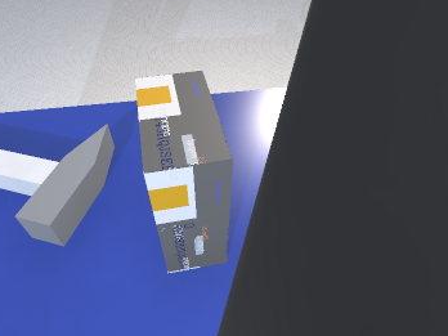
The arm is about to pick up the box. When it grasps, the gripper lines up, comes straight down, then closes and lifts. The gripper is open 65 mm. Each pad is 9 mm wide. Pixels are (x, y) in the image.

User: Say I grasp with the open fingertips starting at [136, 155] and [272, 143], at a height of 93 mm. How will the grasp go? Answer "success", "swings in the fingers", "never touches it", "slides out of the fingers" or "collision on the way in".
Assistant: success
